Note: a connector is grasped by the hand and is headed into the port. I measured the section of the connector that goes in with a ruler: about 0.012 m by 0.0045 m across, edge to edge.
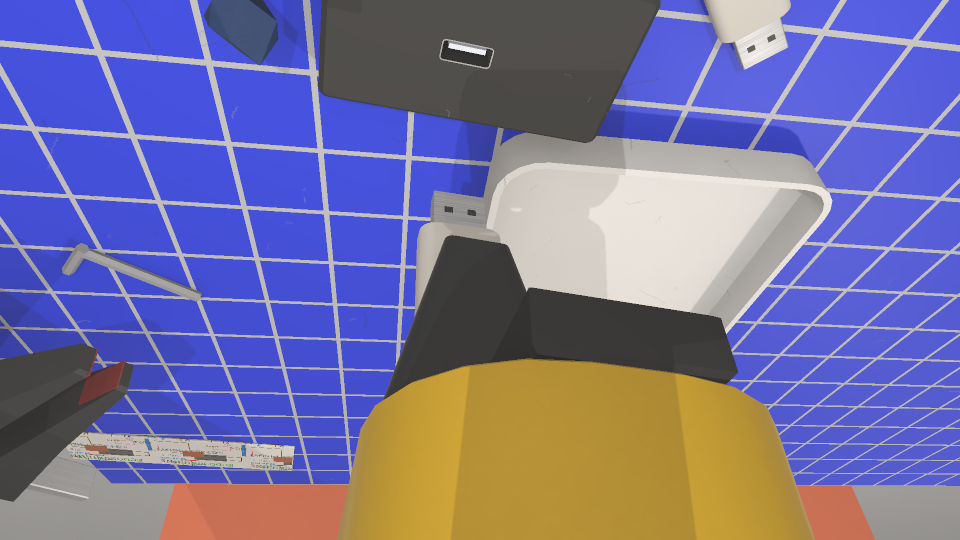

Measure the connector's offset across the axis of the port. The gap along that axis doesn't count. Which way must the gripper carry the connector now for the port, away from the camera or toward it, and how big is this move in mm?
Toward the camera, 15.1 mm.

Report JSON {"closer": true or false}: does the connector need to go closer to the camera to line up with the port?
{"closer": true}

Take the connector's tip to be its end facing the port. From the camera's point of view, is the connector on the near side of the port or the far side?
The far side.

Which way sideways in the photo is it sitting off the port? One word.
left

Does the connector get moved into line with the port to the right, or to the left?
right

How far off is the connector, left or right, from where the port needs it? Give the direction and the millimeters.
3.6 mm left
